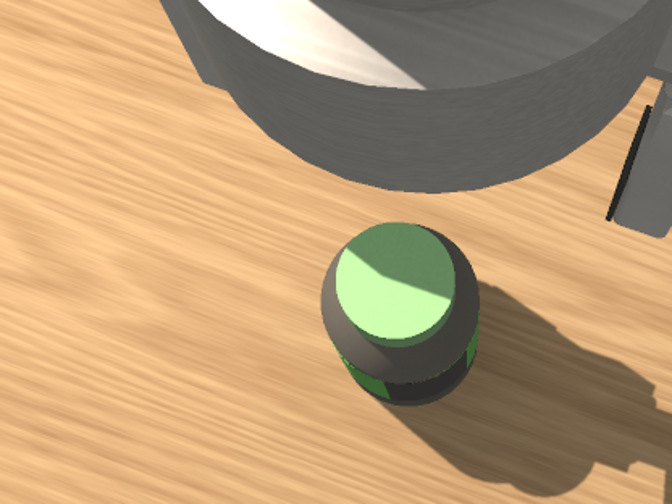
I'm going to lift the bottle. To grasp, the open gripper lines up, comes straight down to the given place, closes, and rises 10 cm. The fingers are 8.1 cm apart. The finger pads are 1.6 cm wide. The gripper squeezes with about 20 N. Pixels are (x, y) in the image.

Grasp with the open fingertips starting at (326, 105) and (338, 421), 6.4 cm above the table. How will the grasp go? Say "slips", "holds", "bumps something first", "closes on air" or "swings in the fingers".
slips
